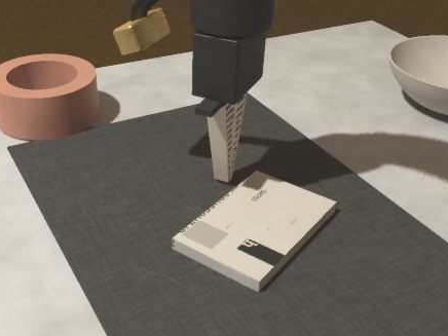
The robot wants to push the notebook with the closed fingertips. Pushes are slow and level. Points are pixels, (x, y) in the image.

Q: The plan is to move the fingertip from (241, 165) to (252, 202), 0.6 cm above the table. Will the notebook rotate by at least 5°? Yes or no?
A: Yes
